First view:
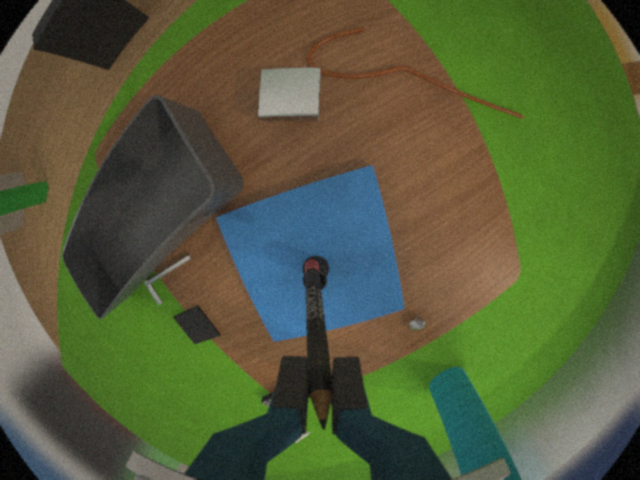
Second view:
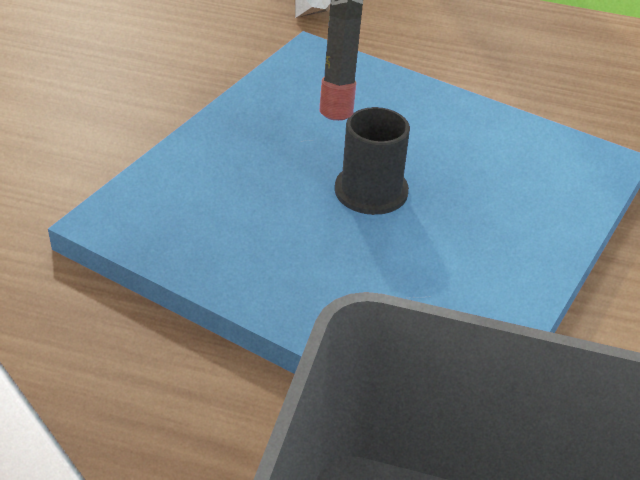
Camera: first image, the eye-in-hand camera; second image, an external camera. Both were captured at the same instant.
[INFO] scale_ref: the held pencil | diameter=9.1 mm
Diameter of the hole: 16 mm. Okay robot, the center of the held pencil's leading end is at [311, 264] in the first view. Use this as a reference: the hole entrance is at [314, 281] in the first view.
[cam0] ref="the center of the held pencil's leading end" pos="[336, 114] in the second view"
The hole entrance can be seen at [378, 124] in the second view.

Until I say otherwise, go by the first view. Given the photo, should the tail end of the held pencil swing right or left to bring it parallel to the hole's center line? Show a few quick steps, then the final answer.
Leading end at [311, 264]
50 mm back along its center line: [315, 315]
If it were straight, that would be at [306, 306]
The difference has a component of 9.3 px right
At about 2.13 px/mm, that's 9.3 / 2.13 = 4.4 mm
Its tail end leans asin(4.4 / 50) = 5° that way, so its leading end points left
=> left

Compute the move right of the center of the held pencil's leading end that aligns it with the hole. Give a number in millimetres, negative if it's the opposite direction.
3.3

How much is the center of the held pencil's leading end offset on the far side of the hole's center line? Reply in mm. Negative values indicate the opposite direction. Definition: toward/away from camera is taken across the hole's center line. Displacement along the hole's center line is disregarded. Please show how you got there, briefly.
The first view: leading end at [311, 264], hole at [314, 281]
The second view: leading end at [336, 114], hole at [378, 124]
Let g be the gap along the axis, d the offset away from the first view's camera, and s the offset to the right in the first view
s ≈ -3.3 mm
In the first view it looks -10.6 mm out along the axis: 0.46 g + 0.89 d + 0.02 s = -10.6
In the second view it looks 1.6 mm out along the axis: 0.82 g + 0.38 d + 0.43 s = 1.6
Solving: g = 12.1 mm, d = -18.1 mm
=> -18.1

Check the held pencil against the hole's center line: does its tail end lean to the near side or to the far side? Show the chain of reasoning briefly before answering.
Leading end at [311, 264]
50 mm back along its center line: [315, 315]
If it were straight, that would be at [306, 306]
The difference has a component of 8.6 px to the far side
At about 1.73 px/mm, that's 8.6 / 1.73 = 5.0 mm
Its tail end leans asin(5.0 / 50) = 6° that way, so its leading end points to the near side
=> far side
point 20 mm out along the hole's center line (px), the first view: [313, 295]
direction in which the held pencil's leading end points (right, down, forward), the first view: [-0.06, -0.39, 0.92]
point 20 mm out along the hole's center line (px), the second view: [384, 64]
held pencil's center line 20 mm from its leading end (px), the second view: [342, 44]
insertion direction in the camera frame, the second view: [-0.05, 0.74, 0.67]
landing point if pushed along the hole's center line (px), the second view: [333, 150]
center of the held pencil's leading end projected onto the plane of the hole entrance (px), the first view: [312, 258]
